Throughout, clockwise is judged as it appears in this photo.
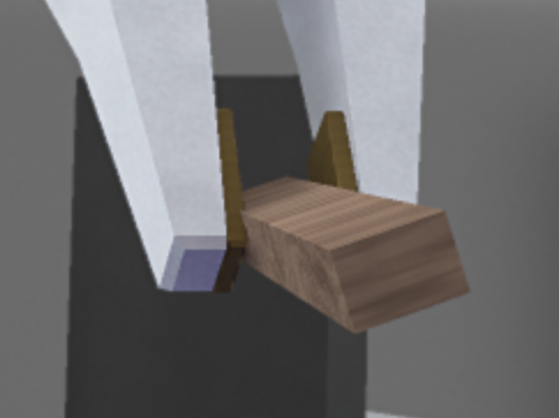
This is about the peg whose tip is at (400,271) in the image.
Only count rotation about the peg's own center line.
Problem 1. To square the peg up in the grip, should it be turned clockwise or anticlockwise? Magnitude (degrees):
clockwise, 19°
